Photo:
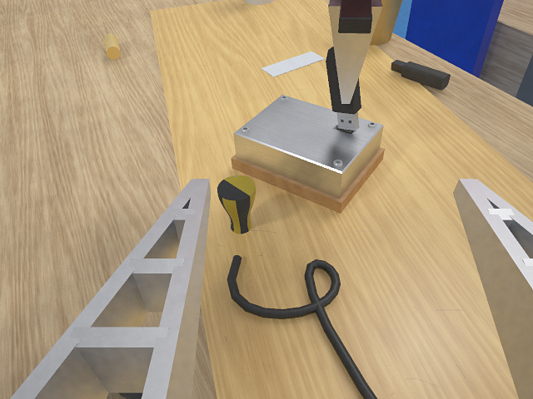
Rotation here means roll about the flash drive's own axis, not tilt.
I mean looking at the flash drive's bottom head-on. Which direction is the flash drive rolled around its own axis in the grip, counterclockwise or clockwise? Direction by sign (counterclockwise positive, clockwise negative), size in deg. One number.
27
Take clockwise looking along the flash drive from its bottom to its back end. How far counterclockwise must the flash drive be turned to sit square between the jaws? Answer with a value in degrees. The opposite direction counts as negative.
-27
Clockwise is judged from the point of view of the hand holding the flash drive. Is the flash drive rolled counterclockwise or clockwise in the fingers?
clockwise
